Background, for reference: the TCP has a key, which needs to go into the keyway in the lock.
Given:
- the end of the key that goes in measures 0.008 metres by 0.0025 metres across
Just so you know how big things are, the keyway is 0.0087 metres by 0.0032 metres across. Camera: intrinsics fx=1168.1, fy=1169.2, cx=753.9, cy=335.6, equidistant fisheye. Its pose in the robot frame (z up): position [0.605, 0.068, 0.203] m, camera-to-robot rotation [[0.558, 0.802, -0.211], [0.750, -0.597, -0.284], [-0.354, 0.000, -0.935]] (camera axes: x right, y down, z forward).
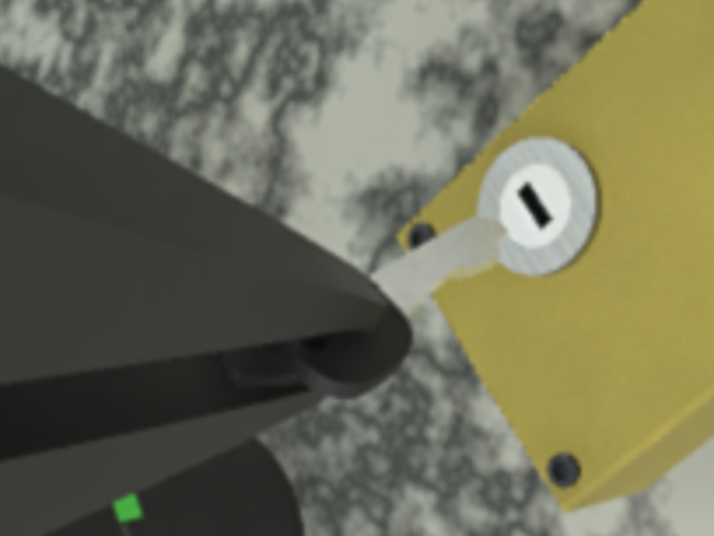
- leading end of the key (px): [501, 231]
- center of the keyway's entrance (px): [534, 205]
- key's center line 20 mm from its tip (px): [419, 280]
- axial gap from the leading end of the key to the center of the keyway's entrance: 1.6 cm
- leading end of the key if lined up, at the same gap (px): [480, 195]
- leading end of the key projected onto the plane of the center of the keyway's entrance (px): [554, 239]
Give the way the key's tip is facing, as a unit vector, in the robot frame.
[-0.26, 0.34, -0.90]
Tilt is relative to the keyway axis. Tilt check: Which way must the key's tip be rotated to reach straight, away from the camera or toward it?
The tip must be rotated 2.2° away from the camera.
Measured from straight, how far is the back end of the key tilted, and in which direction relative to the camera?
2.2°, away from the camera
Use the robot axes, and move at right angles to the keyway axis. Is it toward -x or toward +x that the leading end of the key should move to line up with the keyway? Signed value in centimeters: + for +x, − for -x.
-0.7
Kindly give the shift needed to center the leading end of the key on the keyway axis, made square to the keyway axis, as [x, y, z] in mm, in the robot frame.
[-7.1, 0.2, 0.0]
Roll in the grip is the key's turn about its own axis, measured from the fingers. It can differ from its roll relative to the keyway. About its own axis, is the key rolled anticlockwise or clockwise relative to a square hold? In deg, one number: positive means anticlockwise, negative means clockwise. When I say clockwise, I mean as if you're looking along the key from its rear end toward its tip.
-2.3
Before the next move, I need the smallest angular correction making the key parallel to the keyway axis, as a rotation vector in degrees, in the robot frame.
[-20, -16, 0]
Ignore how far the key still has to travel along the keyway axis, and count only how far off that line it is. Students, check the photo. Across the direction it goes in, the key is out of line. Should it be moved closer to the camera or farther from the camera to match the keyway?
Farther
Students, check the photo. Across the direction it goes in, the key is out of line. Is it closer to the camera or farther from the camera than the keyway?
Closer
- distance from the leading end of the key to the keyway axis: 0.7 cm
